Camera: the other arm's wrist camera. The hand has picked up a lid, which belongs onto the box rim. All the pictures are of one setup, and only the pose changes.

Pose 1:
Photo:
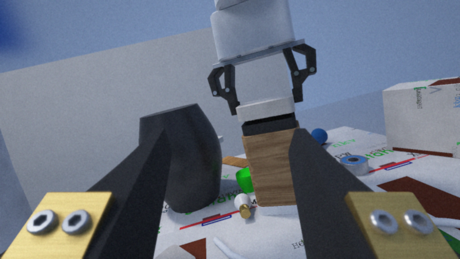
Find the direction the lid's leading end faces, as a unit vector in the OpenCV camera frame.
[0.23, 0.95, 0.20]

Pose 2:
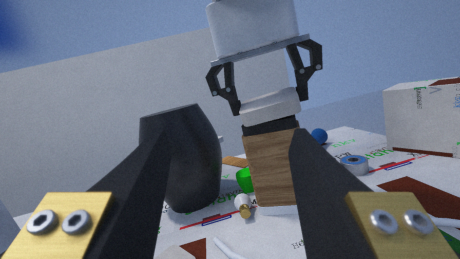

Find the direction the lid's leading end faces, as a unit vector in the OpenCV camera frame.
[0.34, 0.86, 0.38]

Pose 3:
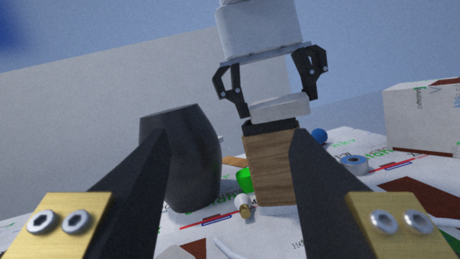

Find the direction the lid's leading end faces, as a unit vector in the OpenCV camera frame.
[0.25, 0.93, 0.28]

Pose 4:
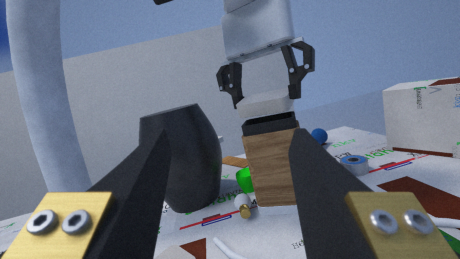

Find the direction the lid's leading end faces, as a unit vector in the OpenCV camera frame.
[0.29, 0.90, 0.33]

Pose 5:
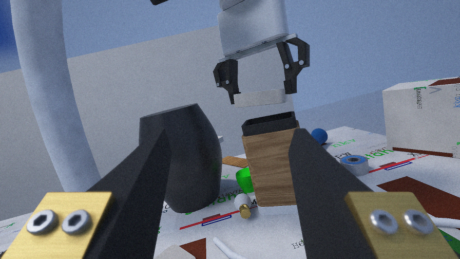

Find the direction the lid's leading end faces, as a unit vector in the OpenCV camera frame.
[0.12, 0.98, 0.17]

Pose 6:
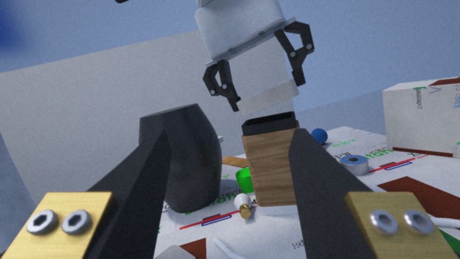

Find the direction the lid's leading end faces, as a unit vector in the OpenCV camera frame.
[0.41, 0.90, 0.16]

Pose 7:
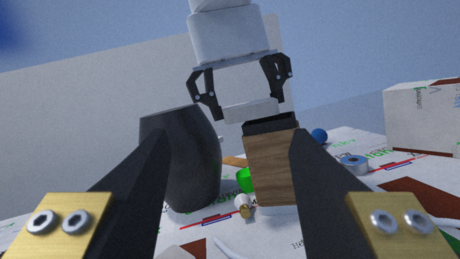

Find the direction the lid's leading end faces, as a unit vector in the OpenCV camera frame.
[0.20, 0.96, 0.21]

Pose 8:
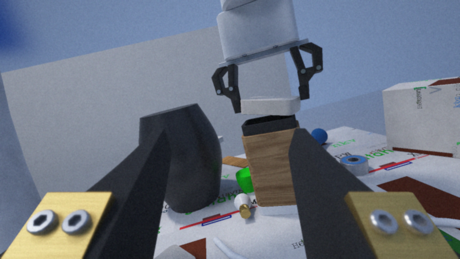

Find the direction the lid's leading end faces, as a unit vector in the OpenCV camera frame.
[0.07, 0.97, 0.24]
